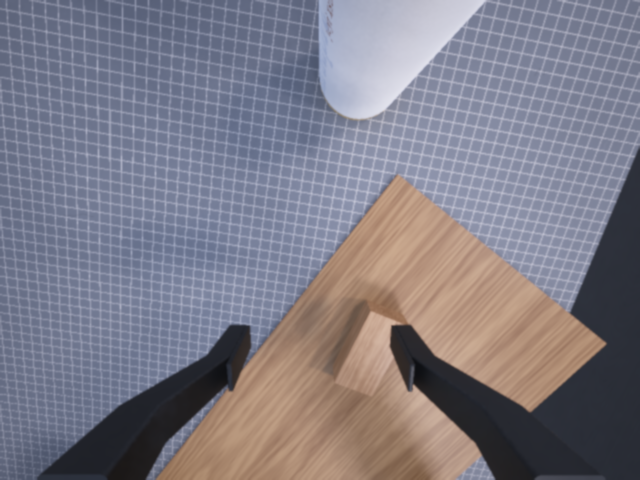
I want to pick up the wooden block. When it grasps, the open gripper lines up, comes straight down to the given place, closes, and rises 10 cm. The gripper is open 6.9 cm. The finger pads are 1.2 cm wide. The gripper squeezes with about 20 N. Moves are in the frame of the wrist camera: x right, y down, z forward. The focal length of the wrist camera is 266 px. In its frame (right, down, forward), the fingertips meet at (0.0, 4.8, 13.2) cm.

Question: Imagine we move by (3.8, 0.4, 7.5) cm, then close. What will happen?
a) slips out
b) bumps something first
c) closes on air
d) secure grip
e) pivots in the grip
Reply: a

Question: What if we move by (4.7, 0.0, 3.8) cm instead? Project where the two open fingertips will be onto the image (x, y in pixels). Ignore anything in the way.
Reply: (339, 314) and (447, 314)

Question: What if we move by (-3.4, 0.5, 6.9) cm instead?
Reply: (229, 309) and (320, 309)

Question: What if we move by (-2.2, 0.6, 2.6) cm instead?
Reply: (225, 329) and (341, 329)

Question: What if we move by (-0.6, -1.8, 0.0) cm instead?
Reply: (240, 298) and (378, 298)
